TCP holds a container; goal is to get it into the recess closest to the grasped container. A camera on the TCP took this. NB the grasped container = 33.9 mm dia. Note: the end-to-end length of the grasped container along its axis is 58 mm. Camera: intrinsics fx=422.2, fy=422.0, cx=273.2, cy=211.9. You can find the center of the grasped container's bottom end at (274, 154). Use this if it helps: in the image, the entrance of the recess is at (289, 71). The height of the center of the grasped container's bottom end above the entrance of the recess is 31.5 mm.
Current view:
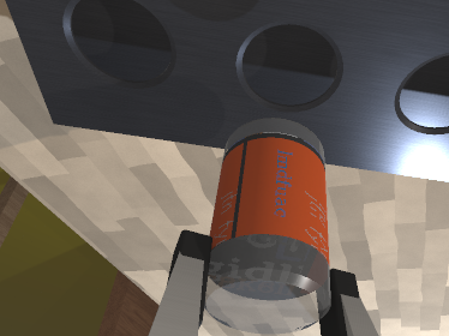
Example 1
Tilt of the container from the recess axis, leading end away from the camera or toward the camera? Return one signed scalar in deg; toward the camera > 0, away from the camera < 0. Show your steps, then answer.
Leading end at (274, 154)
50 mm back along its center line: (266, 281)
If it were straight, that would be at (262, 287)
The difference has a component of 5.6 px toward the camera
At about 1.61 px/mm, that's 5.6 / 1.61 = 3.5 mm
Its tail end leans asin(3.5 / 50) = 4° that way, so its leading end points away from the camera
=> -4
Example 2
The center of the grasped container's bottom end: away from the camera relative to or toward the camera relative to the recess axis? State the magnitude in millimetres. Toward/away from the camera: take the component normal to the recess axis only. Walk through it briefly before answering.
Leading end at (274, 154), recess at (289, 71)
Gap along the axis ≈ 31.5 mm
Pushed straight in, it lands at (280, 94)
Its miss has a component of 23.8 px away from the camera
Scale that way ≈ 2.2 px/mm
Offset = 23.8 / 2.2 = 10.8 mm
=> 10.8 mm away
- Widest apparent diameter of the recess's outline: 96 px
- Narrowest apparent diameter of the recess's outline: 82 px
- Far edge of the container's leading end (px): (272, 183)
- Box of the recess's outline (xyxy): [241, 26, 337, 108]
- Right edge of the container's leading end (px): (317, 157)
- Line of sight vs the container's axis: 43 degrees
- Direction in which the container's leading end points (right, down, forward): [0.04, -0.77, 0.63]
